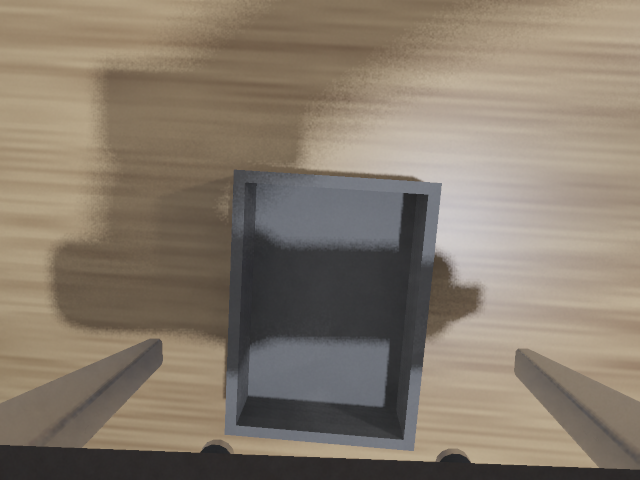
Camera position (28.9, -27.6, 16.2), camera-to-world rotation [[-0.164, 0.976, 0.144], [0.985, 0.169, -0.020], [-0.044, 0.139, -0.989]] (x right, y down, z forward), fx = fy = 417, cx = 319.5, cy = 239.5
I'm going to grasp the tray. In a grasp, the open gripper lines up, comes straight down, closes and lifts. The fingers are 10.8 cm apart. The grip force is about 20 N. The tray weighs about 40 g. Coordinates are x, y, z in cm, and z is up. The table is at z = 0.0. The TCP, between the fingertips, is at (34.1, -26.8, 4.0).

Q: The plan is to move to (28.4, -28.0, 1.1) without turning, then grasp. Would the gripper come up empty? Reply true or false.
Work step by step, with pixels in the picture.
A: Open fingertips: (178, 164) and (482, 167)
Their height above the table: 1.1 cm
Way in: clear.
The fingers overlap it by 1.2 cm from their tips.
They only catch its edge, so the first finger pushes it aside.
Answer: true

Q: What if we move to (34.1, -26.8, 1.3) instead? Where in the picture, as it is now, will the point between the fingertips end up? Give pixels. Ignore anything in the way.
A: (336, 325)

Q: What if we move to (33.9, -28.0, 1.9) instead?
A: (302, 318)

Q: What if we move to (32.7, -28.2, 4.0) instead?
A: (295, 304)

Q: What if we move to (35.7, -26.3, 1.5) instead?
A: (342, 370)
